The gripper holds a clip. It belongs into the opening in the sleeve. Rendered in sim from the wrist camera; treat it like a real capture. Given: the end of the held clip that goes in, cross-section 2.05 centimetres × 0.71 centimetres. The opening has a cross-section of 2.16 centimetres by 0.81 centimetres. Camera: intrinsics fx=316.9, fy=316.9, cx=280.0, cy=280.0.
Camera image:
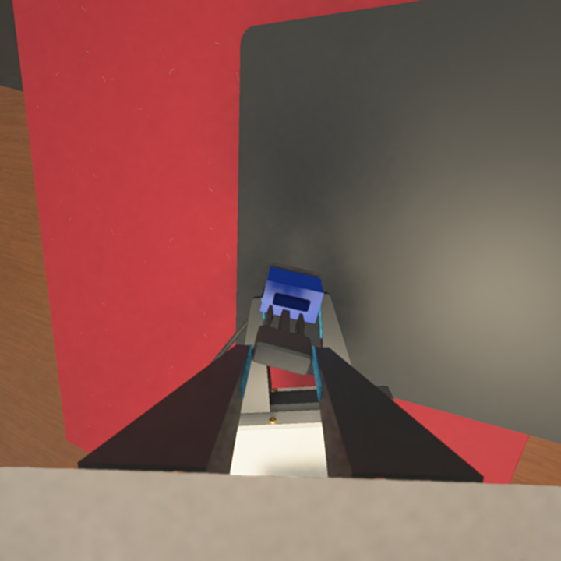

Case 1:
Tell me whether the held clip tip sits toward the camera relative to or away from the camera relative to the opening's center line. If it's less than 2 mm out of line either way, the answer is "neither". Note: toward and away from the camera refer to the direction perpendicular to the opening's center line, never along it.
neither
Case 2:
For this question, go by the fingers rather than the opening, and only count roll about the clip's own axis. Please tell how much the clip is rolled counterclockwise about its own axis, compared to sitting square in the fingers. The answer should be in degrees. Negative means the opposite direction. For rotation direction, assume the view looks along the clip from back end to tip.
-15
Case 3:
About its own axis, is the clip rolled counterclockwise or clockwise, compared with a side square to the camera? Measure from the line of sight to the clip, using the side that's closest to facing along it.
Clockwise
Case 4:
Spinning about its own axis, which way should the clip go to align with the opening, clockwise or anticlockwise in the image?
It should go anticlockwise.
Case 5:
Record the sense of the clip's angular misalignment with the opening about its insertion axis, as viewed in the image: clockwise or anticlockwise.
clockwise
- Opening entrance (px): (291, 302)
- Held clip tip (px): (284, 314)
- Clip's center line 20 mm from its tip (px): (283, 333)
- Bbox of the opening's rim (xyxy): [271, 291, 311, 312]
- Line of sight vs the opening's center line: 24°
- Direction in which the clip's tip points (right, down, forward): [0.04, -0.34, 0.94]
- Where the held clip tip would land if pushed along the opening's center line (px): (285, 301)
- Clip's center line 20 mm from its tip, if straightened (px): (283, 333)
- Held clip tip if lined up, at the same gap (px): (291, 315)
